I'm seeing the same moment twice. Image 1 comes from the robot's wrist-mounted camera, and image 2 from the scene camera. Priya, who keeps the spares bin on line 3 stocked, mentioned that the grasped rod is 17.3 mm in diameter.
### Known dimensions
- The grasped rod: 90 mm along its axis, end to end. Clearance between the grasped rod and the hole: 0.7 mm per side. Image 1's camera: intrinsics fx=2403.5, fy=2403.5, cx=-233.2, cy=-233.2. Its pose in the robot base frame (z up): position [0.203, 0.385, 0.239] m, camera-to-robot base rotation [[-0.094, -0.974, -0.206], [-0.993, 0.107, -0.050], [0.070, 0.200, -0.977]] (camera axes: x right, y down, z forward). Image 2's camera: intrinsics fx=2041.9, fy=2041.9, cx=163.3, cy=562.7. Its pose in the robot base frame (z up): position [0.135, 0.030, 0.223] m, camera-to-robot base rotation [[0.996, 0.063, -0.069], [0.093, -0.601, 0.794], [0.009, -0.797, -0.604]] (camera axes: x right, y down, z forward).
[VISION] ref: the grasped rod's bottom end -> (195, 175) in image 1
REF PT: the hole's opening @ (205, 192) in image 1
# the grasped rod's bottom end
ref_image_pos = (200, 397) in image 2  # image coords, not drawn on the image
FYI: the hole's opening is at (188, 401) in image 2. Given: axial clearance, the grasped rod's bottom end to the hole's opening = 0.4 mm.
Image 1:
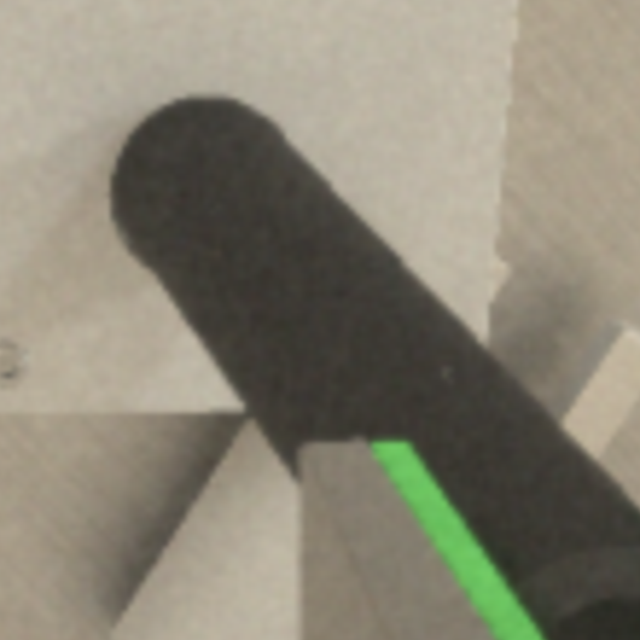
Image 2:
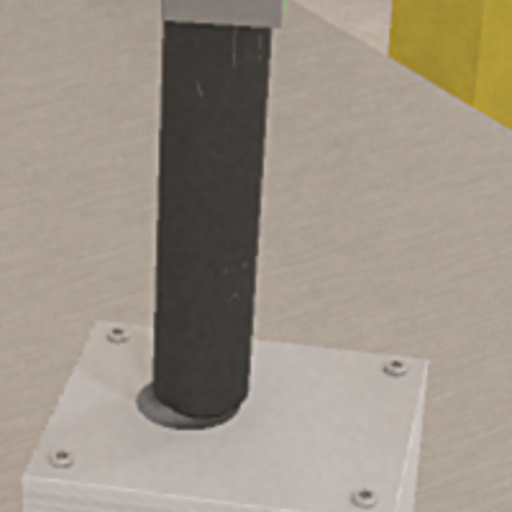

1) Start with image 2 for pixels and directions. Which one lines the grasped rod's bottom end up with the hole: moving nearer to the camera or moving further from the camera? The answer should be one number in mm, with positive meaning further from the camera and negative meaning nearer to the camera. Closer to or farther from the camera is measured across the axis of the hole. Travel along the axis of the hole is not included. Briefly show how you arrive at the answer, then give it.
Image 2: tip at (200, 397), hole at (188, 401)
Image 1: tip at (195, 175), hole at (205, 192)
Let g be the gap along the axis, d the offset away from image 2's camera, and s the offset to the right in image 2
s ≈ 2.1 mm
In image 2 it looks 0.8 mm out along the axis: 0.84 g + 0.54 d = 0.8
In image 1 it looks 0.1 mm across the axis (right is positive): -0.91 d + 0.41 s = 0.1
Solving: g = 0.4 mm, d = 0.8 mm
=> -0.8
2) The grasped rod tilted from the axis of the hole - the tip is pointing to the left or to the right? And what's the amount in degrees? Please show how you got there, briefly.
Tip at (200, 397)
50 mm back along its center line: (212, 144)
If it were straight, that would be at (206, 139)
The difference has a component of 5.9 px to the right
At about 6.12 px/mm, that's 5.9 / 6.12 = 1.0 mm
Its back end leans asin(1.0 / 50) = 1° that way, so its tip points to the left
=> 1° left
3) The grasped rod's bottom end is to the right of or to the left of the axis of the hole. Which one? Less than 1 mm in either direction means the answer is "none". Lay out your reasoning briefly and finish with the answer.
Tip at (200, 397), hole at (188, 401)
Gap along the axis ≈ 0.4 mm
Pushed straight in, it lands at (200, 399)
Its miss has a component of 11.6 px to the right
Scale that way ≈ 5.6 px/mm
Offset = 11.6 / 5.6 = 2.1 mm
=> right
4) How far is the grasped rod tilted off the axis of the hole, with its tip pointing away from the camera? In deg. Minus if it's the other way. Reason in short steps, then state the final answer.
If it were straight, the grasped rod would be seen about 57° from end-on
It's seen about 55° from end-on
Its back end leans 57 - 55 = 2° nearer to the camera, so its tip points further from the camera
=> 2
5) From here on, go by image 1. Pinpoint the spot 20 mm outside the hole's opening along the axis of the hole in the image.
(262, 277)
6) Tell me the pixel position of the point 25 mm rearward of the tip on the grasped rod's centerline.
(277, 275)
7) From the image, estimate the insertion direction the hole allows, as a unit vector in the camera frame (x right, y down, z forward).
[-0.07, -0.20, 0.98]
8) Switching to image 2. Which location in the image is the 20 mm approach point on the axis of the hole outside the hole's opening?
(190, 303)
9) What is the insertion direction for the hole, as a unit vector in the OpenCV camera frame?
[-0.01, 0.80, 0.60]
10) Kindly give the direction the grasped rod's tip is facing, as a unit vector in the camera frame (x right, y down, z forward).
[-0.03, 0.77, 0.63]
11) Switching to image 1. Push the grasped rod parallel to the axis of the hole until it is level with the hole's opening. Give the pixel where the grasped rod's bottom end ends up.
(194, 173)
